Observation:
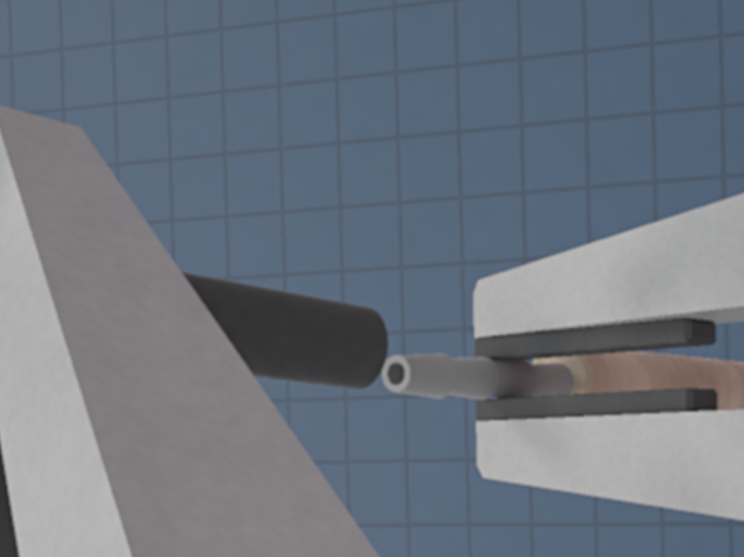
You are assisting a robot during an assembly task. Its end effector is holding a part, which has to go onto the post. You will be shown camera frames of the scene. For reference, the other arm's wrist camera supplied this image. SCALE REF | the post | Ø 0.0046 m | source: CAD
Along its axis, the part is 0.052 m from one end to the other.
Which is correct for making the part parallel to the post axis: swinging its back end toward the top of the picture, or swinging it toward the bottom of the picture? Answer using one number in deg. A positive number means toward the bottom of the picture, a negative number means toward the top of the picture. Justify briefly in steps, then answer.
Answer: Leading end at (363, 348)
10 mm back along its center line: (267, 333)
If it were straight, that would be at (279, 342)
The difference has a component of 8.0 px toward the top of the picture
At about 12.44 px/mm, that's 8.0 / 12.44 = 0.6 mm
Its back end leans asin(0.6 / 10) = 3° that way, so its leading end points toward the bottom of the picture
So: 3
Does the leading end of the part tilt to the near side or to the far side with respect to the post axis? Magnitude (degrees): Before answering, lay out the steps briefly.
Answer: If it were straight, the part would be seen about 42° from end-on
It's seen about 52° from end-on
Its back end leans 52 - 42 = 10° to the far side, so its leading end points to the near side
So: Near side, 10°
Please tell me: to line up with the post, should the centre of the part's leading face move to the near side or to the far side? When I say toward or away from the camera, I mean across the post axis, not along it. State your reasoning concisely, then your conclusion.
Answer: Leading end at (363, 348), post at (396, 373)
Gap along the axis ≈ 11.1 mm
Pushed straight on, it lands at (443, 354)
Its miss has a component of 46.2 px to the near side
Scale that way ≈ 8.06 px/mm
Offset = 46.2 / 8.06 = 5.7 mm
So: Far side
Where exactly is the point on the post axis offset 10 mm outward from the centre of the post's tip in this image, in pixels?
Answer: (323, 369)
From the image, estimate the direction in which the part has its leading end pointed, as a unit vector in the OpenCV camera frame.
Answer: [0.68, 0.06, 0.73]
